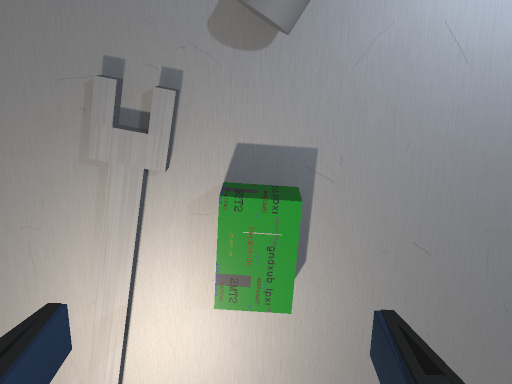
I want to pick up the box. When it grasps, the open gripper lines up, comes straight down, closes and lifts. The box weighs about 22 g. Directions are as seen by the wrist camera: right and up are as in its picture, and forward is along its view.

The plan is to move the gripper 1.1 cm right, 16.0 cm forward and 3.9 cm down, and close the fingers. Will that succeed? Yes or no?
No
